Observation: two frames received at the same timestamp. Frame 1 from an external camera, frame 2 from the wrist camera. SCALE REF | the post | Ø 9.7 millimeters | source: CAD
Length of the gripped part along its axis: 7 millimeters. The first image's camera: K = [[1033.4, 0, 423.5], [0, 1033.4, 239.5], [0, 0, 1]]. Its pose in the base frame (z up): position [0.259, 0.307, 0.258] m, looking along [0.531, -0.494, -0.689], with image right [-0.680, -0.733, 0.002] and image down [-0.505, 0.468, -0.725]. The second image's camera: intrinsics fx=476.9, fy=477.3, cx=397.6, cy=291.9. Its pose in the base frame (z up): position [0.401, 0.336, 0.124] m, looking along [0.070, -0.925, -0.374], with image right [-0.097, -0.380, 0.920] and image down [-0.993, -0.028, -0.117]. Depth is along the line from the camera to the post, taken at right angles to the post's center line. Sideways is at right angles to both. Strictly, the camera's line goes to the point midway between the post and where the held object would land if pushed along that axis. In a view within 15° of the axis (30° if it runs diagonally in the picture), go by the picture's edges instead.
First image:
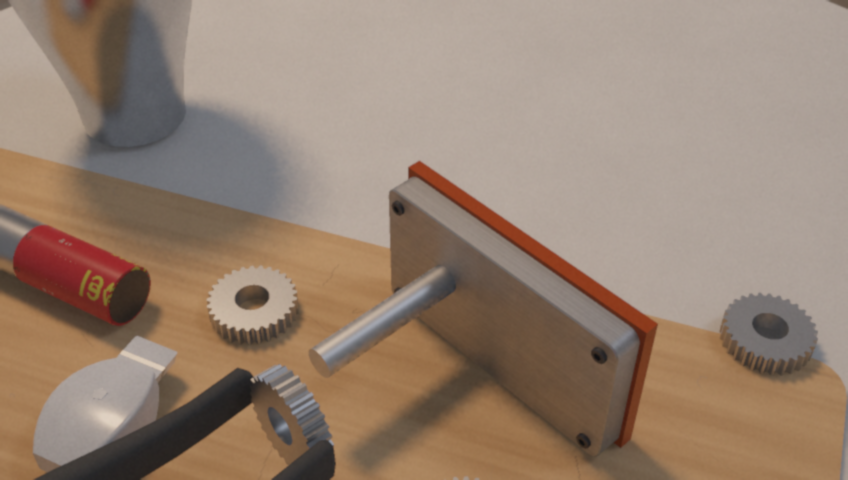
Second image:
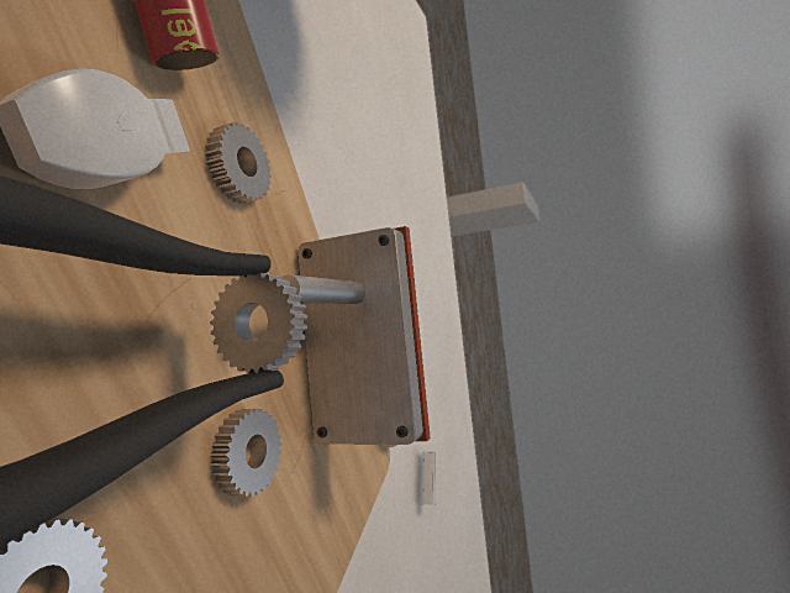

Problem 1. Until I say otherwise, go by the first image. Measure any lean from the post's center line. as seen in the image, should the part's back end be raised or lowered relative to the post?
it should be lowered.

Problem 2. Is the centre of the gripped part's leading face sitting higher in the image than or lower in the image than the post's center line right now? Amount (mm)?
Lower, 8.6 mm

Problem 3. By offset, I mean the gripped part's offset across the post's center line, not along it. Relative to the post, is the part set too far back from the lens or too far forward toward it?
Too far forward toward the lens, 7.2 mm.

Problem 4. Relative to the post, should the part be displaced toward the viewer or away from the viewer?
Away from the viewer
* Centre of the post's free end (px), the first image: (319, 363)
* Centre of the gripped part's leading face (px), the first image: (301, 413)
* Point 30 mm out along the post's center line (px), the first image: (232, 421)
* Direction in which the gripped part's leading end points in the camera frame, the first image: [0.76, -0.41, 0.50]
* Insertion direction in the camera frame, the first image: [0.73, -0.47, 0.49]
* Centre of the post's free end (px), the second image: (287, 288)
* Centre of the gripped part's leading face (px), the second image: (265, 322)
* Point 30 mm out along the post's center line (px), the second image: (224, 285)
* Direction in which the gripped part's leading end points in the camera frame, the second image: [0.34, 0.08, 0.94]
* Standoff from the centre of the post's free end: 14.9 mm
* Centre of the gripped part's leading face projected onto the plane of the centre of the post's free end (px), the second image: (293, 321)
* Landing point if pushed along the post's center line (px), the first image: (343, 383)
